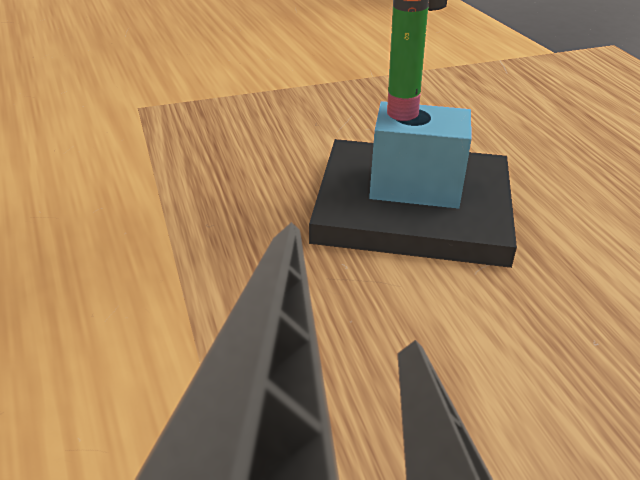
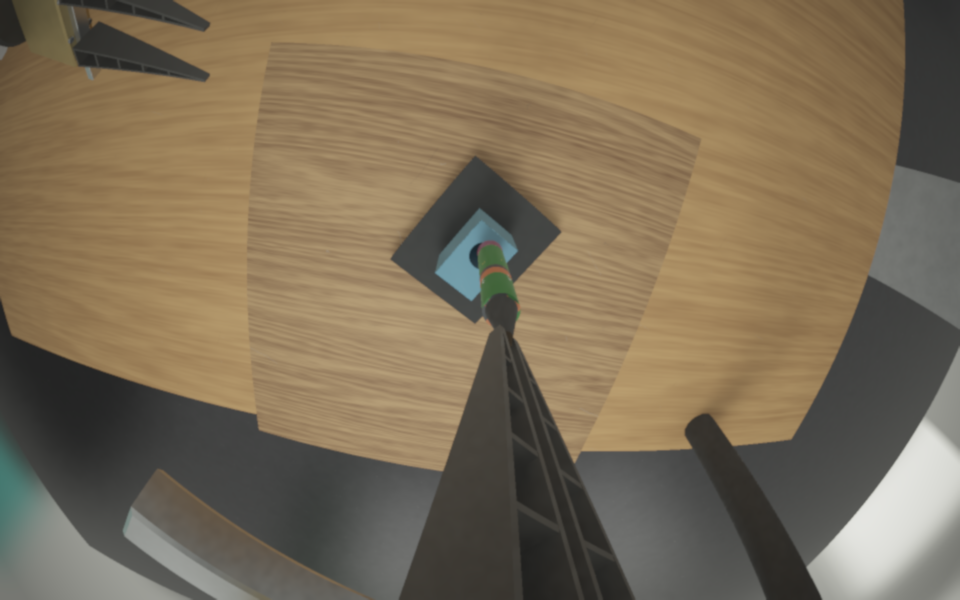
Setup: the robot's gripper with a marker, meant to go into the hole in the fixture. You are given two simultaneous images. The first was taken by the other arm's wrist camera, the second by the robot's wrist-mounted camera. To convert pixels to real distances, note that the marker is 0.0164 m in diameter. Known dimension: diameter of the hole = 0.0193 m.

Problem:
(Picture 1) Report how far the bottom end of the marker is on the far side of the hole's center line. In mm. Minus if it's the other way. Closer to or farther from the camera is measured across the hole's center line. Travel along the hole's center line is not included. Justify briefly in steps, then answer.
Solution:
Picture 1: leading end at (402, 114), hole at (412, 116)
Picture 2: leading end at (489, 252), hole at (483, 256)
Let g be the gap along the axis, d the offset away from picture 1's camera, and s the offset to the right in picture 1
s ≈ -5.0 mm
In picture 1 it looks 0.9 mm out along the axis: 0.89 g + 0.46 d = 0.9
In picture 2 it looks 4.5 mm across the axis (right is positive): 0.69 d - 0.72 s = 4.5
Solving: g = 0.3 mm, d = 1.3 mm
=> +1.3
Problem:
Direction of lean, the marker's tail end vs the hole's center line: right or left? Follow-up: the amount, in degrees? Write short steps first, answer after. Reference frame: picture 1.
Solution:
Leading end at (402, 114)
50 mm back along its center line: (409, 19)
If it were straight, that would be at (412, 18)
The difference has a component of 2.8 px left
At about 2.14 px/mm, that's 2.8 / 2.14 = 1.3 mm
Its tail end leans asin(1.3 / 50) = 1° that way, so its leading end points right
=> left, 1°
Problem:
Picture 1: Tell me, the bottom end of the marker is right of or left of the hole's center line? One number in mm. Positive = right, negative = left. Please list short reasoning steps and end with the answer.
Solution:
Leading end at (402, 114), hole at (412, 116)
Gap along the axis ≈ 0.4 mm
Pushed straight in, it lands at (402, 114)
Its miss has a component of 9.9 px left
Scale that way ≈ 1.95 px/mm
Offset = 9.9 / 1.95 = 5.1 mm
=> -5.1
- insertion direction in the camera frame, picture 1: [-0.01, 0.79, 0.61]
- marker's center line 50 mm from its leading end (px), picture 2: (494, 275)
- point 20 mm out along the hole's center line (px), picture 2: (484, 265)
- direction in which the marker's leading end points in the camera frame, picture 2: [-0.03, -0.37, 0.93]
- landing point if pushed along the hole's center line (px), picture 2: (489, 251)
